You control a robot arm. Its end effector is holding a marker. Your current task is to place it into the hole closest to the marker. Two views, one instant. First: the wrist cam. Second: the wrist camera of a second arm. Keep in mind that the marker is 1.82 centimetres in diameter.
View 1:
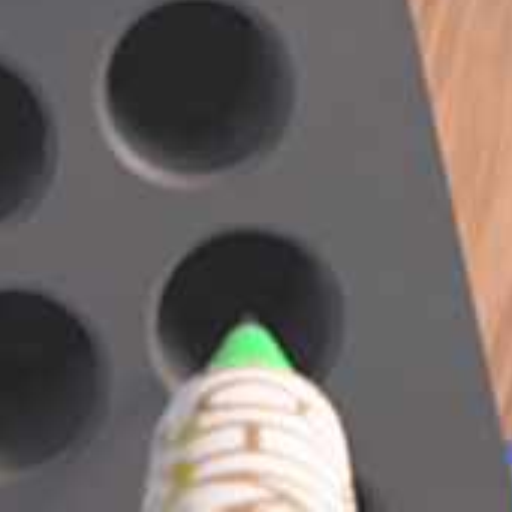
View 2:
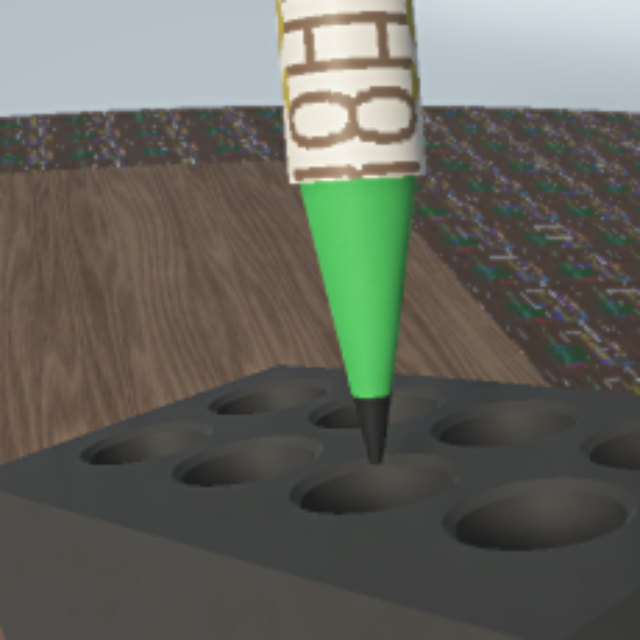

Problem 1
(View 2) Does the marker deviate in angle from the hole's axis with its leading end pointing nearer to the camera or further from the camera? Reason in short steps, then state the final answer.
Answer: If it were straight, the marker would be seen about 73° from end-on
It's seen about 76° from end-on
Its back end leans 76 - 73 = 3° further from the camera, so its leading end points nearer to the camera
Answer: Nearer
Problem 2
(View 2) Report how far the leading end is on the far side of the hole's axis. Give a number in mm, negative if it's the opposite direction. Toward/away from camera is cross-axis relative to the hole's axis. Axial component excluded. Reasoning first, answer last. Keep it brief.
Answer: View 2: leading end at (376, 463), hole at (374, 482)
View 1: leading end at (248, 323), hole at (246, 323)
Let g be the gap along the axis, d the offset away from view 2's camera, and s the offset to the right in view 2
s ≈ 0.6 mm
In view 2 it looks 2.6 mm out along the axis: 0.95 g + 0.31 d = 2.6
In view 1 it looks 0.2 mm across the axis (right is positive): -0.75 d - 0.66 s = 0.2
Solving: g = 3.0 mm, d = -0.8 mm
Answer: -0.8
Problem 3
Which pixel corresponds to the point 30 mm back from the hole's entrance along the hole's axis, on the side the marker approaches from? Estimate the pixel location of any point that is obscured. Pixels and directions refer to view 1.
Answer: (279, 418)
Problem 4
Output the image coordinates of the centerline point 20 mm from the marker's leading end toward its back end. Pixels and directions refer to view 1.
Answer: (248, 384)
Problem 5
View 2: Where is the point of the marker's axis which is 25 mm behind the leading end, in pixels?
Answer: (365, 282)
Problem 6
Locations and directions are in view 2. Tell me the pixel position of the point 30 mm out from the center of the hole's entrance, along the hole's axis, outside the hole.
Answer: (339, 270)
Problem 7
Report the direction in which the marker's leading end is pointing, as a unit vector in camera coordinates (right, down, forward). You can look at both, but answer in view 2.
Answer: [0.08, 0.96, 0.27]
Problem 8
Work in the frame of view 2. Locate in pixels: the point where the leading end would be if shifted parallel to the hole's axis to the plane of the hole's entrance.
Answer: (379, 483)
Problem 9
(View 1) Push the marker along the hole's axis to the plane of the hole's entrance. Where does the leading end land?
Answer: (245, 315)
